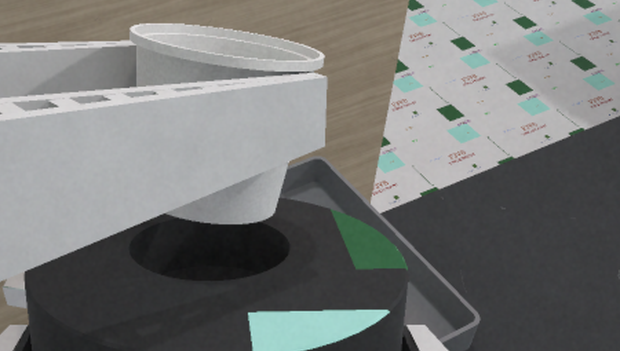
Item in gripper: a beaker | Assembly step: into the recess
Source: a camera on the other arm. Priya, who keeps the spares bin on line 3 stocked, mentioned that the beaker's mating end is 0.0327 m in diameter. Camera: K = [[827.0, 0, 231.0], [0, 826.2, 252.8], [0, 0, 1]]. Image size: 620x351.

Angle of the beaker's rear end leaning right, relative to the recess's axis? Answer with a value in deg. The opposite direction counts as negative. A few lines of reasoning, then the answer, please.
Leading end at (206, 199)
30 mm back along its center line: (223, 71)
If it were straight, that would be at (205, 71)
The difference has a component of 18.6 px right
At about 4.52 px/mm, that's 18.6 / 4.52 = 4.1 mm
Its rear end leans asin(4.1 / 30) = 8° that way, so its leading end points left
So: 8

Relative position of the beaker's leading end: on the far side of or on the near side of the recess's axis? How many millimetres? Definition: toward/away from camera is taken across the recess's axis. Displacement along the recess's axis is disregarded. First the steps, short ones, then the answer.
Leading end at (206, 199), recess at (209, 245)
Gap along the axis ≈ 11.7 mm
Pushed straight in, it lands at (207, 244)
Its miss has a component of 0.8 px to the far side
Scale that way ≈ 1.68 px/mm
Offset = 0.8 / 1.68 = 0.5 mm
So: far side, 0.5 mm

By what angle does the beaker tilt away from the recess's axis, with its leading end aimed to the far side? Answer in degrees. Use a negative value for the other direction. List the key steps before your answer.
If it were straight, the beaker would be seen about 69° from end-on
It's seen about 72° from end-on
Its rear end leans 72 - 69 = 3° to the far side, so its leading end points to the near side
So: -3

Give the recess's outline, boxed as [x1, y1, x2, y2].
[129, 215, 290, 280]

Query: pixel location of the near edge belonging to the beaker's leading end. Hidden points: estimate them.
(207, 222)

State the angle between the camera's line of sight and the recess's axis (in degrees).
66 degrees

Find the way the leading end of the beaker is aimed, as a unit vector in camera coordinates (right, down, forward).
[-0.14, 0.92, 0.37]
